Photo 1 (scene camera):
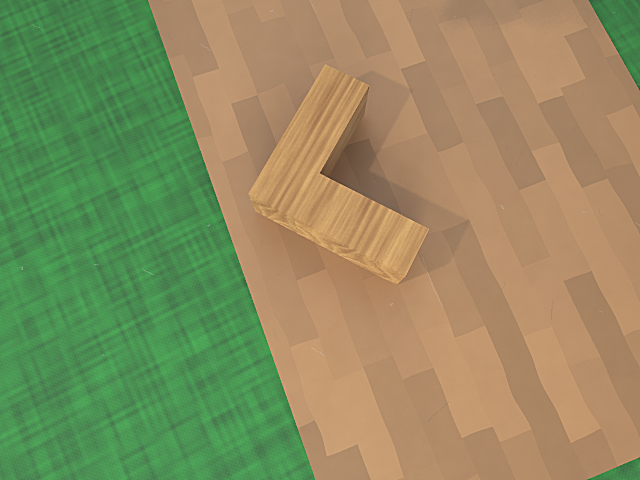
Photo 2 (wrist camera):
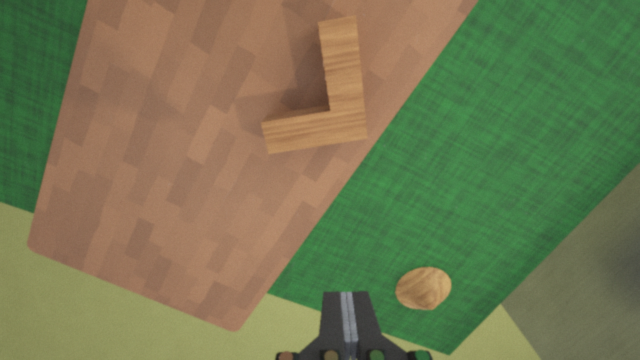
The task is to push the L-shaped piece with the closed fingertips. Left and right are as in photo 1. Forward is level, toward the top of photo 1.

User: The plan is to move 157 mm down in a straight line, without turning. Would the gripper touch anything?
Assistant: Yes
